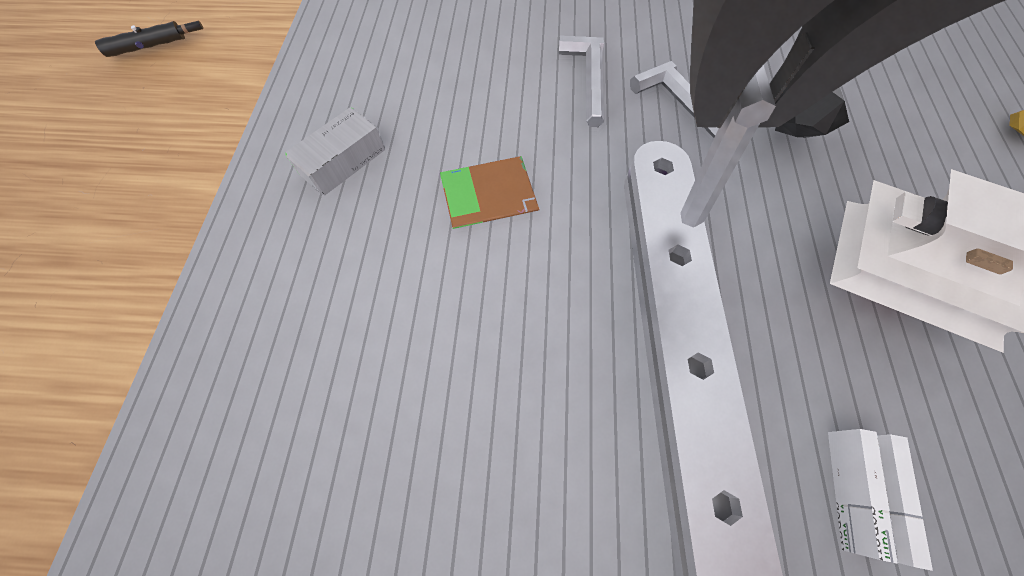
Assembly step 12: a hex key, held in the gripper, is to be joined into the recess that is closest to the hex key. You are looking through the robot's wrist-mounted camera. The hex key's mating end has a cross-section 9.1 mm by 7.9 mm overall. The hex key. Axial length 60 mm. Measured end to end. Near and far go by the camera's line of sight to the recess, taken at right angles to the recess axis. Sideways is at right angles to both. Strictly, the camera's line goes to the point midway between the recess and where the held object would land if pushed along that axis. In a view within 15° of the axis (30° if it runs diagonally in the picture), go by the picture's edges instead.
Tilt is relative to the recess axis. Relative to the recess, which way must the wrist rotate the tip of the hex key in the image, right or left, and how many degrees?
Left, 5 degrees
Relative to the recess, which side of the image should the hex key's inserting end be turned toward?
Left
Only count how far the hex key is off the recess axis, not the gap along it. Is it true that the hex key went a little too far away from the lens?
Yes
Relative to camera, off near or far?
Far
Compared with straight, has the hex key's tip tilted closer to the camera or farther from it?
Farther from the camera.
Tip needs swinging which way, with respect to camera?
Toward the camera.
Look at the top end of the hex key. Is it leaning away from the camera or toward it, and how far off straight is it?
Toward the camera, 5 degrees
